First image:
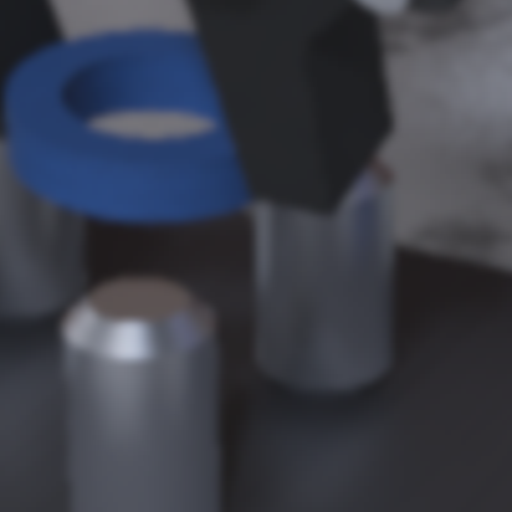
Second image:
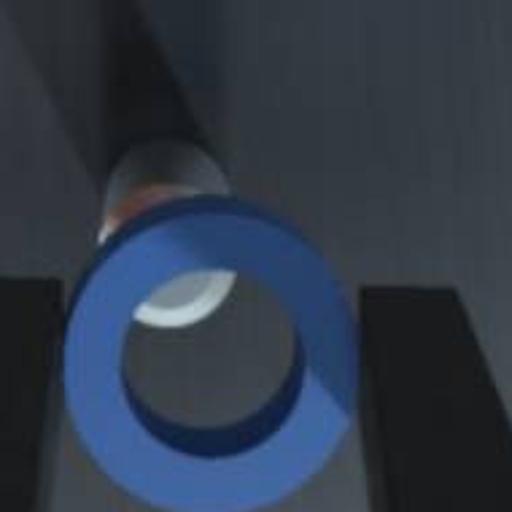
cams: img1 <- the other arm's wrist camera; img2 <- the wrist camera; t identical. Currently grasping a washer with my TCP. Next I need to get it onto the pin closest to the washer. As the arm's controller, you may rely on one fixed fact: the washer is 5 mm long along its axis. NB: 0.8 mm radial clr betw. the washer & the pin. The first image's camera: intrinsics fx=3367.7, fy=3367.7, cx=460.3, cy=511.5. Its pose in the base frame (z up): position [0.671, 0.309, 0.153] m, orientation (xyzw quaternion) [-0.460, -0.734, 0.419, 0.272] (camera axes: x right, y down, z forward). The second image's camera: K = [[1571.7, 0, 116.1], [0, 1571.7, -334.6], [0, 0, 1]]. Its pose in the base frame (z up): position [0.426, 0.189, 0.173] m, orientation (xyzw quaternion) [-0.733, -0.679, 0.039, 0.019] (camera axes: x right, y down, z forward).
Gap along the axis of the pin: 14 mm
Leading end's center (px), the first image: (152, 153)
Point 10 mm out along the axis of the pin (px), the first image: (134, 184)
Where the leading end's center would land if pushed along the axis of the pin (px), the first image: (158, 317)
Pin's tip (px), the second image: (167, 261)

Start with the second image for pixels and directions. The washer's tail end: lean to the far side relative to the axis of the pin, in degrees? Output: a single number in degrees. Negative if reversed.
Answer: +3
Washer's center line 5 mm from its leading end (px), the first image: (152, 94)

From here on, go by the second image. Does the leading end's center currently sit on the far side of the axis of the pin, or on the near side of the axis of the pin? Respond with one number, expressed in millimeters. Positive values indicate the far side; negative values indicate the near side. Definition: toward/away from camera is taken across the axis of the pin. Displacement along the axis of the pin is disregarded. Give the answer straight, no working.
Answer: +2

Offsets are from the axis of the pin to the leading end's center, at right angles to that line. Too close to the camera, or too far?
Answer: Too far.
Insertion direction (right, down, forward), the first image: [-0.01, 0.87, 0.50]

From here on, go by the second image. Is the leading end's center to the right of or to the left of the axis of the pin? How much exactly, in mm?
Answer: Right, 3 mm

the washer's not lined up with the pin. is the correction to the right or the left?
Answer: to the left
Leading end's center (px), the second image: (206, 337)
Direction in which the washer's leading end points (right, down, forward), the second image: [-0.04, 0.03, 1.00]
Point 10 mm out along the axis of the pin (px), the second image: (167, 299)
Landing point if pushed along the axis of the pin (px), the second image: (202, 281)
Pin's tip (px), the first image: (138, 300)
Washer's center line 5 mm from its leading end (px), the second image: (212, 364)
